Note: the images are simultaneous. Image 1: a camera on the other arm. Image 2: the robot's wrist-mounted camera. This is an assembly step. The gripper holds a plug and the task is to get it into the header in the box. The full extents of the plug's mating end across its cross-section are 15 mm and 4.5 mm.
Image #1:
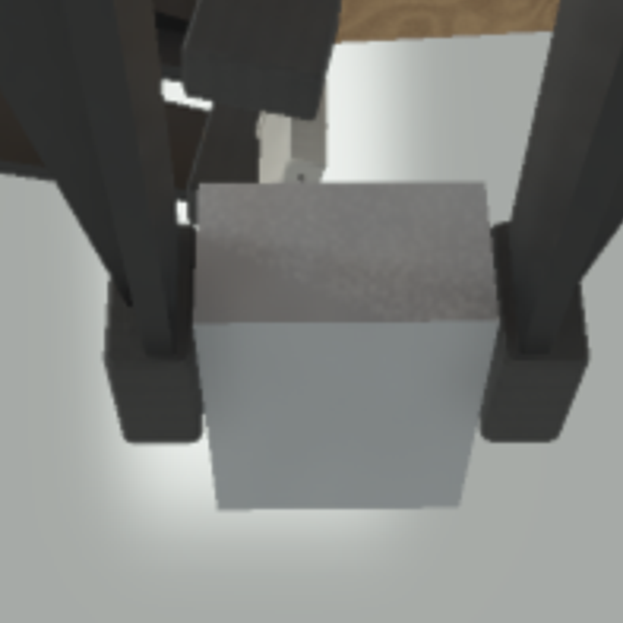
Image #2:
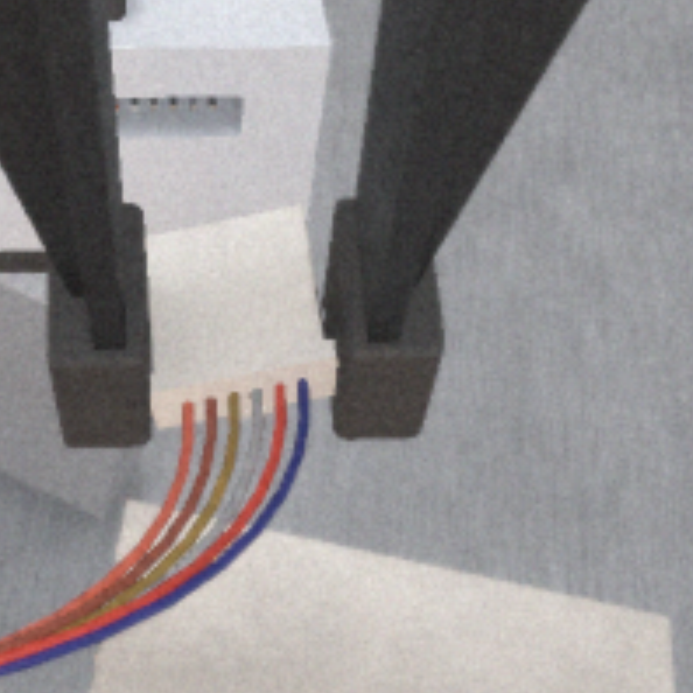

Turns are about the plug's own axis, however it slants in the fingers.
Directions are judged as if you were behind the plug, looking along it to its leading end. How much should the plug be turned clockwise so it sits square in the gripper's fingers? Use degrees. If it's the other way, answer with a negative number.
11.7
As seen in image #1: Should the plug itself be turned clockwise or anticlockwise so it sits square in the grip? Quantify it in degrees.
11.7 degrees anticlockwise
